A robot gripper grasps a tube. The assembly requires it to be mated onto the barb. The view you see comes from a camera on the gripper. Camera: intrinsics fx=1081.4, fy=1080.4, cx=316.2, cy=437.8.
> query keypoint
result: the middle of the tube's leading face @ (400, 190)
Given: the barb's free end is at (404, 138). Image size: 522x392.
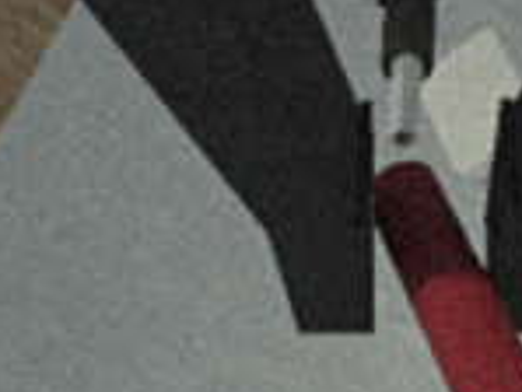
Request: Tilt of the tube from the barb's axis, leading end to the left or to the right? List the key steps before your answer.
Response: Leading end at (400, 190)
30 mm back along its center line: (470, 334)
If it were straight, that would be at (392, 362)
The difference has a component of 75.3 px to the right
At about 7.75 px/mm, that's 75.3 / 7.75 = 9.7 mm
Its back end leans asin(9.7 / 30) = 19° that way, so its leading end points to the left
Answer: Left

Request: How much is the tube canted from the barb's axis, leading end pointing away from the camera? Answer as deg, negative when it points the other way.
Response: 9

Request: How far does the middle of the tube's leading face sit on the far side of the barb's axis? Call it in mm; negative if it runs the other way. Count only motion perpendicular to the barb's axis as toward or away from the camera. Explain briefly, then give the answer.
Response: Leading end at (400, 190), barb at (404, 138)
Gap along the axis ≈ 13.8 mm
Pushed straight on, it lands at (403, 121)
Its miss has a component of 17.0 px nearer to the camera
Scale that way ≈ 4.87 px/mm
Offset = 17.0 / 4.87 = 3.5 mm
Answer: -3.5
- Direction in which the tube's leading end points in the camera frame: [-0.25, -0.76, 0.60]
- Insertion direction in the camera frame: [0.07, -0.87, 0.49]
